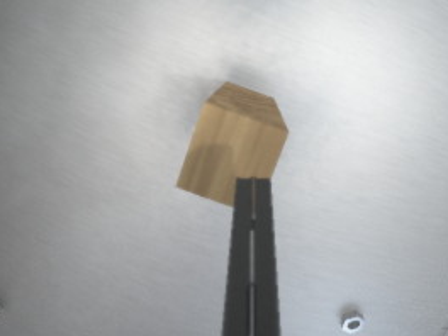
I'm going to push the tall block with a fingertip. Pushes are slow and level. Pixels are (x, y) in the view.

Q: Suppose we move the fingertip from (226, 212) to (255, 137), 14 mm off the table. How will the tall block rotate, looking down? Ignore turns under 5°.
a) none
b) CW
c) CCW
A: c
